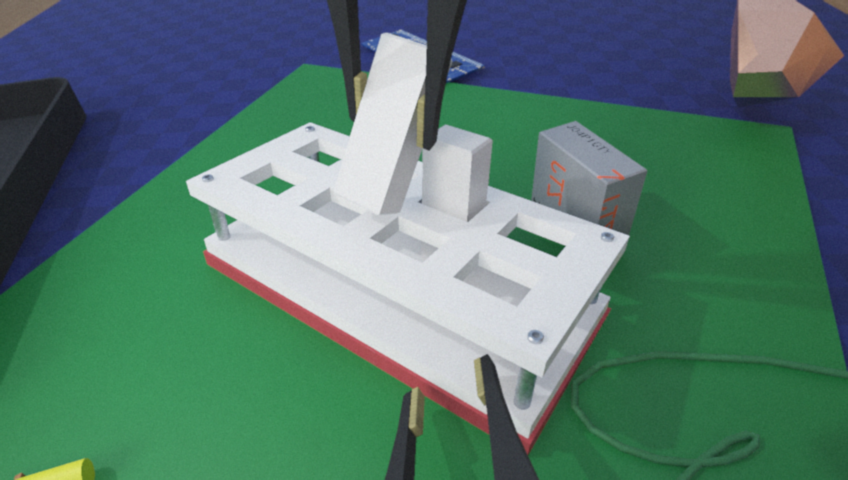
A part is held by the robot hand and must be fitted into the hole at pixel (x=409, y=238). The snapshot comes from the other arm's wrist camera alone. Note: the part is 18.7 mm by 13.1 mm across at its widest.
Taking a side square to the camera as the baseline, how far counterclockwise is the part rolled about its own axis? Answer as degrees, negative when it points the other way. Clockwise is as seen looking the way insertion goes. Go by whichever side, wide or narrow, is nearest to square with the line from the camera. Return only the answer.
-31

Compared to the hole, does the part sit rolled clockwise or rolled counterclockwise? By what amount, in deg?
3° counterclockwise

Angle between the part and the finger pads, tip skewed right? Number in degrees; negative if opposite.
0

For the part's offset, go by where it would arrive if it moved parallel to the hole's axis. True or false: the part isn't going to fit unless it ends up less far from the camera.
True

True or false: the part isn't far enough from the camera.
False

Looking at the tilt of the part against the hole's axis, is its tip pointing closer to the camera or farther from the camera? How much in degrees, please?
20° closer

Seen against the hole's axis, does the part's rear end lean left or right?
Right

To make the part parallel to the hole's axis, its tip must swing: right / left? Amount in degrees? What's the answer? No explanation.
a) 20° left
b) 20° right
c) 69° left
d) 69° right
b

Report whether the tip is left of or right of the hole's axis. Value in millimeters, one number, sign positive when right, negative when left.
-14

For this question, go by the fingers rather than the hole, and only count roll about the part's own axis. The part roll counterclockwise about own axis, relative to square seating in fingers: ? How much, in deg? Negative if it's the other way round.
-7
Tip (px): (366, 204)
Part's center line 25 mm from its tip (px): (390, 131)
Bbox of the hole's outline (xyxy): [368, 216, 450, 263]
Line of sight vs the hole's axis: 53°
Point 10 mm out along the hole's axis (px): (409, 212)
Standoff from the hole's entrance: 7 mm
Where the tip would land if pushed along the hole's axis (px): (367, 220)
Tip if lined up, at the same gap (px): (409, 221)
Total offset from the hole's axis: 17 mm
